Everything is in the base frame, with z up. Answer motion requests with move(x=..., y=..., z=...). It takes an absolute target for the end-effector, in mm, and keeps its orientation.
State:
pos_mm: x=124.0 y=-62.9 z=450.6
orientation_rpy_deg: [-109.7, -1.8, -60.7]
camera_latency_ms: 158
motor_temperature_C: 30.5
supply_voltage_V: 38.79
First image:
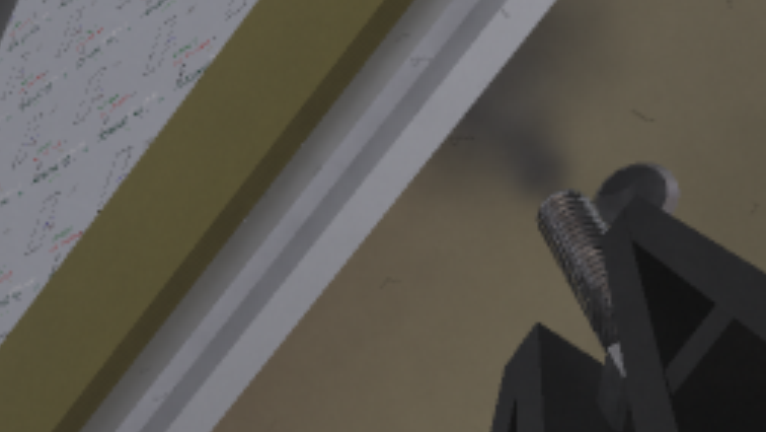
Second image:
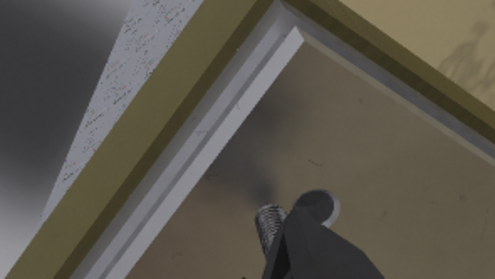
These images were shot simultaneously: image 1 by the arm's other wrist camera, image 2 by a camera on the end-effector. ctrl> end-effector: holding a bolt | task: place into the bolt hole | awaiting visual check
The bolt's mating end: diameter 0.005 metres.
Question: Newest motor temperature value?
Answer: 30.5 C
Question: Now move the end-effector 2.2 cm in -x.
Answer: move(x=102.0, y=-62.9, z=450.6)
